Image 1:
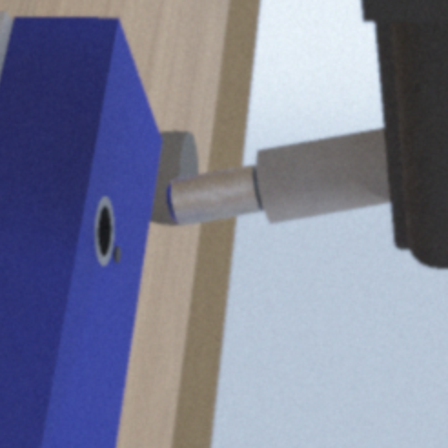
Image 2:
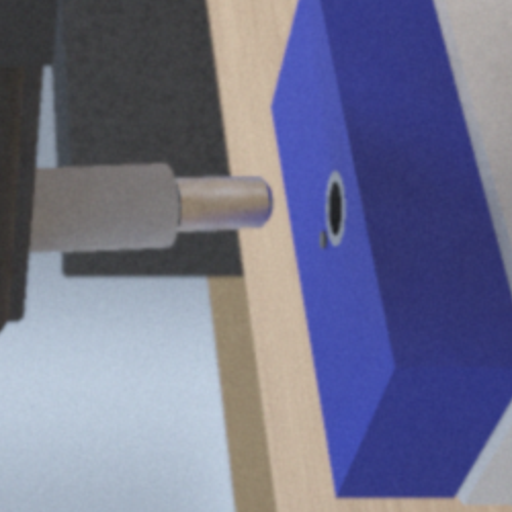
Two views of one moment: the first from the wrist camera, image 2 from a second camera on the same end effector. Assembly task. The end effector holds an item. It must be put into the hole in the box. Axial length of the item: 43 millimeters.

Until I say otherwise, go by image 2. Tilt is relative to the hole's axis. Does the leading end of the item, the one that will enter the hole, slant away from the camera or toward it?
away

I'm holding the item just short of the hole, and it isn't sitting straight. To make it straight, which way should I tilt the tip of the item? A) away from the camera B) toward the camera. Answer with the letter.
B

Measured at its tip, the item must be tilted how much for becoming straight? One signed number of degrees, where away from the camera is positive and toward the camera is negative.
-10°

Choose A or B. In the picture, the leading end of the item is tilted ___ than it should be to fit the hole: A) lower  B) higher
B

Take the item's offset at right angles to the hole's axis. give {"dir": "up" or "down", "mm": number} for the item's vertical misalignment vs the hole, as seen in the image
{"dir": "up", "mm": 0.7}

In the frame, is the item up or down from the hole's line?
It's up from the line in the frame.

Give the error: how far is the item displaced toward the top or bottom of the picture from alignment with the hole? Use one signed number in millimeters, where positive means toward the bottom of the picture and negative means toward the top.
-0.7 mm

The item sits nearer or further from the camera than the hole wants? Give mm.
Nearer, 3.8 mm.

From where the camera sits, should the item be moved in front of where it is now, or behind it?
behind
